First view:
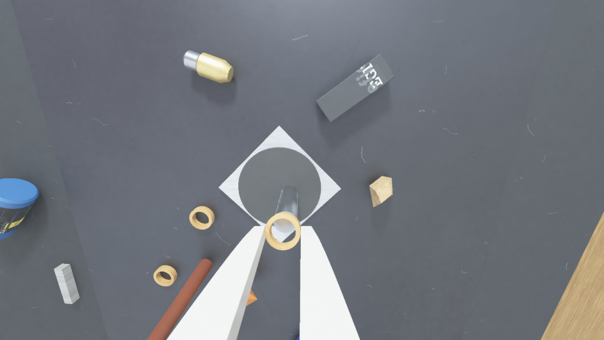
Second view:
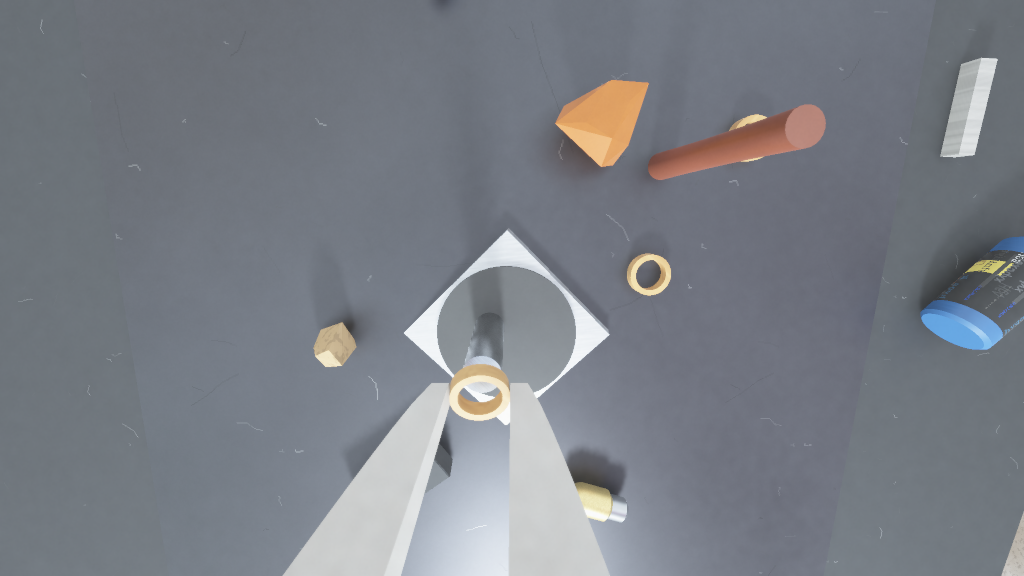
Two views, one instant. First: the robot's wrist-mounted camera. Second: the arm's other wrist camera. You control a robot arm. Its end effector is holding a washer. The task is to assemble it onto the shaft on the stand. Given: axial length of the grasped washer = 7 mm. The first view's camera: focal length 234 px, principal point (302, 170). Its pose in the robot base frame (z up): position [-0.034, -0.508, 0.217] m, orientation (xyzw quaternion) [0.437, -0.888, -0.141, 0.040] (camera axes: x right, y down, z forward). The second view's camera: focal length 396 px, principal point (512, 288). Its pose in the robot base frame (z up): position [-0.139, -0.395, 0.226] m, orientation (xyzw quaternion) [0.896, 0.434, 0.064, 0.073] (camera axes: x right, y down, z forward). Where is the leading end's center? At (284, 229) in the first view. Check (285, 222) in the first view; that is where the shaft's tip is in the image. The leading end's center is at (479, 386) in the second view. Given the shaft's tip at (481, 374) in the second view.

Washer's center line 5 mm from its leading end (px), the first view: (282, 231)
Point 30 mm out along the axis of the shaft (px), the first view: (281, 245)
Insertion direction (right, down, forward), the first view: [0.00, -0.24, 0.97]
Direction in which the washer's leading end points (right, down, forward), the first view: [0.08, 0.03, 1.00]
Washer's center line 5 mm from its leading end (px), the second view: (480, 395)
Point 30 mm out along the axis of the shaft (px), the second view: (475, 412)
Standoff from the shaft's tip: 10.6 mm
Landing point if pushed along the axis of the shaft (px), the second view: (481, 374)
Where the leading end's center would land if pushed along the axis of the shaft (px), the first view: (285, 222)
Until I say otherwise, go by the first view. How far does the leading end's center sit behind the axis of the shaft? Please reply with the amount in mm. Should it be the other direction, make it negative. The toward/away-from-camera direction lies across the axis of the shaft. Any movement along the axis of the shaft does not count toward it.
0.1
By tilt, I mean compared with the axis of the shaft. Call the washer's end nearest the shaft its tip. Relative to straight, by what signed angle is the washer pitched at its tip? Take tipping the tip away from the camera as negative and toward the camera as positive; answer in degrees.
-14.7°
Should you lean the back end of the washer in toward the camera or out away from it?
away
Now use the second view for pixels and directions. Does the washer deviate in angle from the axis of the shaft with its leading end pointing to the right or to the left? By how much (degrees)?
Left, 7.4°
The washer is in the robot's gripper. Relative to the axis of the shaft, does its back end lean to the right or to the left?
Right
